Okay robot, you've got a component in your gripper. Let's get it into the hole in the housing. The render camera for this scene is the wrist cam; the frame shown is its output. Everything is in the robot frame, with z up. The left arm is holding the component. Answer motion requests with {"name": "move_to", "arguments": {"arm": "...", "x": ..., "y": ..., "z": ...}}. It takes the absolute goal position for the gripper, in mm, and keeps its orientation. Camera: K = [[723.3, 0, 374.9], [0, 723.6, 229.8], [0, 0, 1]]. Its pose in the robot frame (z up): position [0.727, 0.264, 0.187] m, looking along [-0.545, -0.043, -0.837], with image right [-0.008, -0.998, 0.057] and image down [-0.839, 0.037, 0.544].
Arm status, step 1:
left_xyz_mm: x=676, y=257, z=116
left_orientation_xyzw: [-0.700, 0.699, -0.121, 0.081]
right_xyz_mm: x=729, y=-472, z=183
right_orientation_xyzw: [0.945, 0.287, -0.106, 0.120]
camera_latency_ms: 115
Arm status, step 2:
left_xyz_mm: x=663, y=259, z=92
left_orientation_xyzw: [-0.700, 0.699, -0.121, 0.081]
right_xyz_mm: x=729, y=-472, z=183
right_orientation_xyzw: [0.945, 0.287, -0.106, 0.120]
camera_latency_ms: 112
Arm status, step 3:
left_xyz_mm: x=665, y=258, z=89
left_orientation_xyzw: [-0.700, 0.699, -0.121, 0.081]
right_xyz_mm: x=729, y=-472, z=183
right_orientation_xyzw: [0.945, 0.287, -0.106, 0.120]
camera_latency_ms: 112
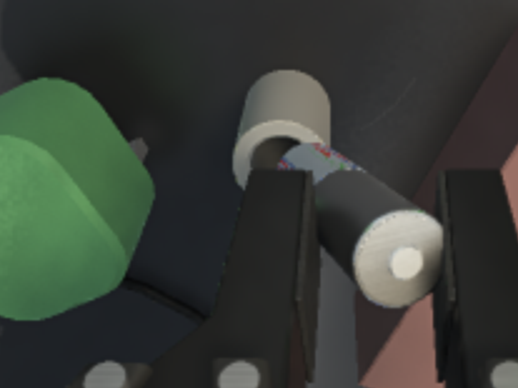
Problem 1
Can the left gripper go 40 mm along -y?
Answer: {"name": "move_to", "arguments": {"arm": "left", "x": 665, "y": 218, "z": 89}}
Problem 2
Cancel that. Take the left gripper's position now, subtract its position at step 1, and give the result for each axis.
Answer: x=-11, y=1, z=-27
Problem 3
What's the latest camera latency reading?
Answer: 112 ms
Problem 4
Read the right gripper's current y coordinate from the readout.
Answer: -472
